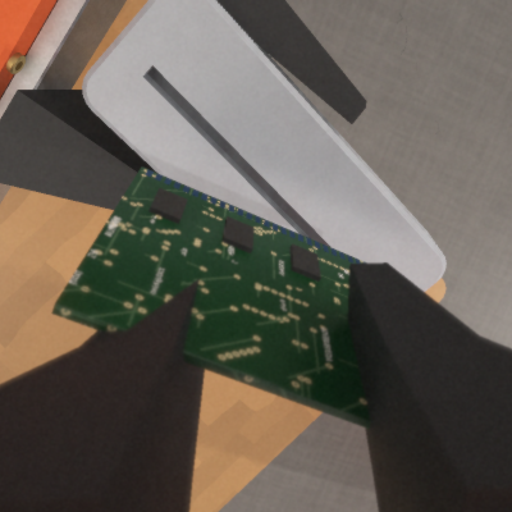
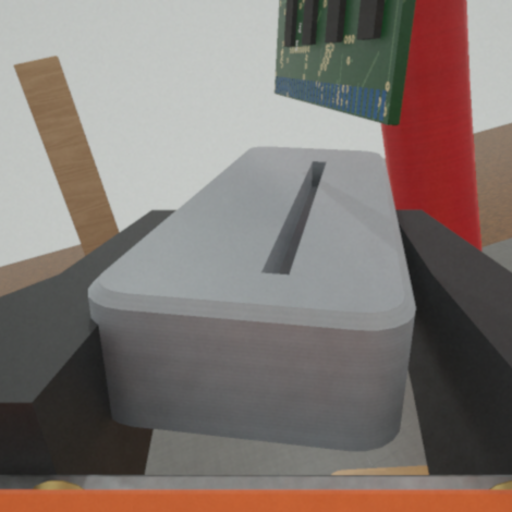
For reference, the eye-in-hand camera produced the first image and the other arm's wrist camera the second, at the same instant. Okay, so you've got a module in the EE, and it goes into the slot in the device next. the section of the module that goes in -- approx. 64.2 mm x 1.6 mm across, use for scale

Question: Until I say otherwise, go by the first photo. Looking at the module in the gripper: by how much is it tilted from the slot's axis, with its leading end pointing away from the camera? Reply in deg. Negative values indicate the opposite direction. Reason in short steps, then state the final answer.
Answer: If it were straight, the module would be seen about 19° from end-on
It's seen about 22° from end-on
Its rear end leans 22 - 19 = 3° away from the camera, so its leading end points toward the camera
So: -3
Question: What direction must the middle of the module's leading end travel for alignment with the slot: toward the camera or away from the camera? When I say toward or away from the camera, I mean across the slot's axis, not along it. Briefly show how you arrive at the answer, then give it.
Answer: The first photo: leading end at (282, 230), slot at (254, 179)
The second photo: leading end at (317, 105), slot at (304, 198)
Let g be the gap along the axis, d the offset away from the first photo's camera, and s the offset to the right in the first photo
s ≈ 6.1 mm
In the first photo it looks 10.3 mm out along the axis: 0.25 g + 0.96 d - 0.08 s = 10.3
In the second photo it looks 16.7 mm out along the axis: 0.96 g + 0.17 d + 0.2 s = 16.7
Solving: g = 14.8 mm, d = 7.4 mm
So: Toward
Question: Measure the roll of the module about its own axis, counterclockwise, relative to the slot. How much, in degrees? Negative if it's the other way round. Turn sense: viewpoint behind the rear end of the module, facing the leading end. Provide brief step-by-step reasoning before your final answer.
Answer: Across its leading end, its midline runs from (145, 171) to (406, 282)
Matched to the slot, that would run from (174, 125) to (373, 318)
So it's rolled about 21° counterclockwise
So: 21
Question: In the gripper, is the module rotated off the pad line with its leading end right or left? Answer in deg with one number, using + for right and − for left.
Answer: 0
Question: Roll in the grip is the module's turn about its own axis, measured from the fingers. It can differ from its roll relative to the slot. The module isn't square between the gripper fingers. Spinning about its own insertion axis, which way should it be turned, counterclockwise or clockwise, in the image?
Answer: counterclockwise
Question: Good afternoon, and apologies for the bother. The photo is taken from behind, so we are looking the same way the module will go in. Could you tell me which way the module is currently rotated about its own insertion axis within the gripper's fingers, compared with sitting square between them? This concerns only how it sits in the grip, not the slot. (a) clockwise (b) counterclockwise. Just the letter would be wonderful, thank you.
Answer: a
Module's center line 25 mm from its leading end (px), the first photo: (285, 282)
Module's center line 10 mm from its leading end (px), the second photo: (321, 44)
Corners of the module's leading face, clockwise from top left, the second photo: (275, 94), (281, 94), (395, 124), (383, 124)
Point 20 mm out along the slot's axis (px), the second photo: (309, 76)
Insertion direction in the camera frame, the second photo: [-0.02, 0.93, 0.37]
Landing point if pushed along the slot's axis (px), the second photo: (313, 185)
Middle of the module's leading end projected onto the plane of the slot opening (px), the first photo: (280, 209)
